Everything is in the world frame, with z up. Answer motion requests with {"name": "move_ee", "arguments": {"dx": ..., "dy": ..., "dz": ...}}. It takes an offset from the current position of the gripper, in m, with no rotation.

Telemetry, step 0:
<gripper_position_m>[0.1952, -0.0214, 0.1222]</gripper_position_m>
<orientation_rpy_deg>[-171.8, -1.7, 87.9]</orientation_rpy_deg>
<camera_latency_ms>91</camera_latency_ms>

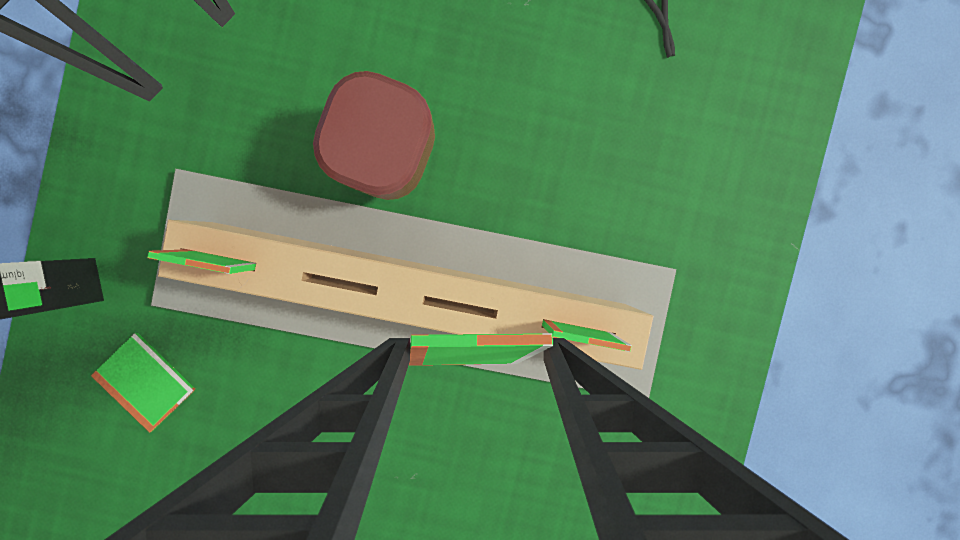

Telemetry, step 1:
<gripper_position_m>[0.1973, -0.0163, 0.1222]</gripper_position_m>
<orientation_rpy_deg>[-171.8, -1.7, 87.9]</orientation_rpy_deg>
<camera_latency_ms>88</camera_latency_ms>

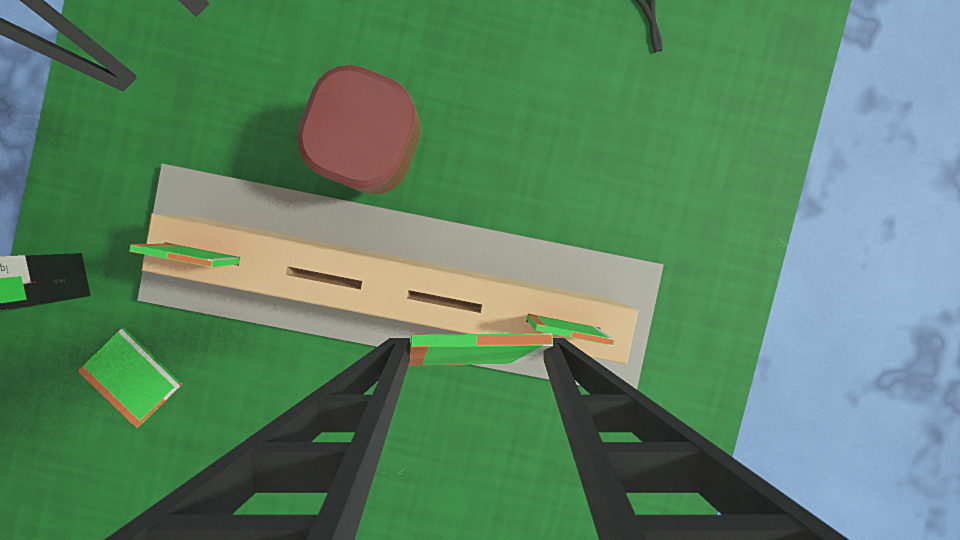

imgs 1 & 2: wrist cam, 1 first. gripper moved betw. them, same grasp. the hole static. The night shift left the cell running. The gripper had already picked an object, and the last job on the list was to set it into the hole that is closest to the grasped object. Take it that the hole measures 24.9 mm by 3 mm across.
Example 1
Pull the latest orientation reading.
[-171.8, -1.7, 87.9]
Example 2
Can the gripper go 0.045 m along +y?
{"name": "move_ee", "arguments": {"dx": 0.0000, "dy": 0.0450, "dz": 0.0000}}
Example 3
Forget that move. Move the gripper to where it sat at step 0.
{"name": "move_ee", "arguments": {"dx": -0.0021, "dy": -0.0051, "dz": 0.0000}}
